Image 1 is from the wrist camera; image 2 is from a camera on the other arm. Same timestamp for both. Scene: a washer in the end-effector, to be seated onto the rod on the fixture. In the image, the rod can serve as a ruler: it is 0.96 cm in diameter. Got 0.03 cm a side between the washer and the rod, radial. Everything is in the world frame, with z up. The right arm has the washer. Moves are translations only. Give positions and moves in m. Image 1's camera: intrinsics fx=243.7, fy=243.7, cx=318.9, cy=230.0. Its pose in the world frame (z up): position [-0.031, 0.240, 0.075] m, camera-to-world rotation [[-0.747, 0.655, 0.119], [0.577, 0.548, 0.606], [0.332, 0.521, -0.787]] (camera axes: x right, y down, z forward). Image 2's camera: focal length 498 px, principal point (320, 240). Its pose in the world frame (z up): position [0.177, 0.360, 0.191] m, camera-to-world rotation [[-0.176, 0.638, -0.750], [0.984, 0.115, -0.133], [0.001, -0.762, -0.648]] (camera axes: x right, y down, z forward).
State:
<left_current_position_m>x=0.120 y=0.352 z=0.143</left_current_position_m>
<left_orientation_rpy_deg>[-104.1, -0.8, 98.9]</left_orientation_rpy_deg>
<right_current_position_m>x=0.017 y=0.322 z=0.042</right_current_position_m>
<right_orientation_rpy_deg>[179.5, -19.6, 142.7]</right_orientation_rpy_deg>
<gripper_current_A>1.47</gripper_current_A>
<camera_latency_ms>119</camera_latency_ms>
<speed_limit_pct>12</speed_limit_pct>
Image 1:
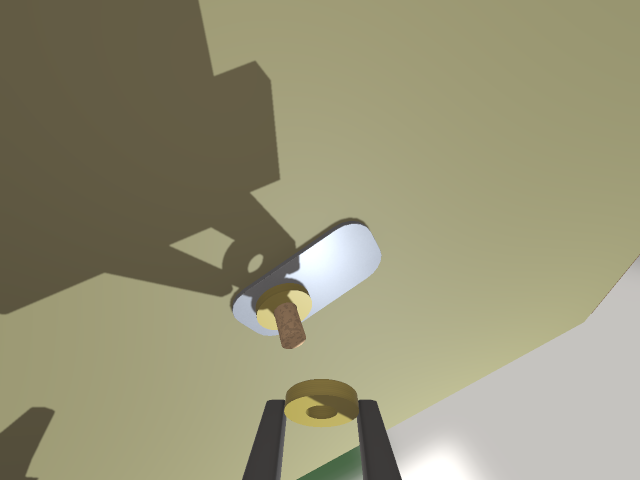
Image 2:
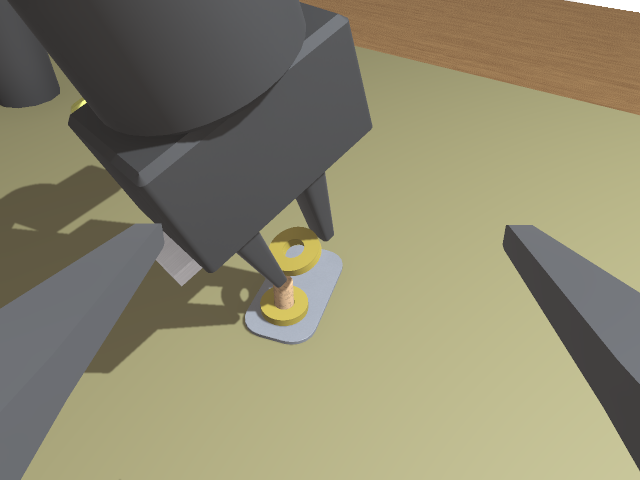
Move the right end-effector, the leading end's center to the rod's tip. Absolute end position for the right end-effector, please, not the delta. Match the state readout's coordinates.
x=0.017 y=0.315 z=0.023

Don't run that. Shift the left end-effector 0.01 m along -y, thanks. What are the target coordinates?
x=0.120 y=0.342 z=0.143
